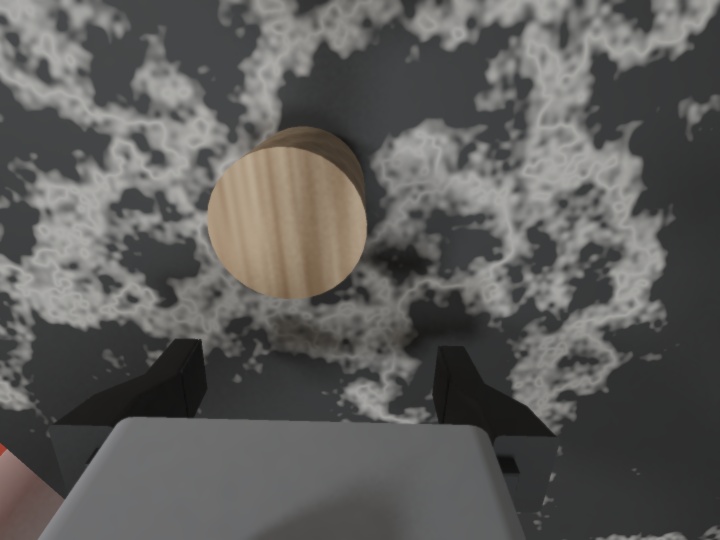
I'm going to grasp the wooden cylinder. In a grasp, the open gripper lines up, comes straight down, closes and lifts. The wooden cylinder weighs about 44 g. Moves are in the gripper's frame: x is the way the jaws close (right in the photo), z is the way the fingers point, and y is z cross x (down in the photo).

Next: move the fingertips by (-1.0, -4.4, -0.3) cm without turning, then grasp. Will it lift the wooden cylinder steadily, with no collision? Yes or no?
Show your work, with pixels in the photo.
Open fingertips: (152, 251) and (417, 259)
Their height above the table: 3.8 cm
Way in: clear.
The fingers overlap it by 1.0 cm from their tips.
Width at the pads: 4.3 cm
Once gripped, the pads press on it head-on.
Weight: about 44 g
Center of mass: (298, 204), 1.2 cm horizontally from the middle of where it's gripped
The pads can hold that.
Answer: Yes
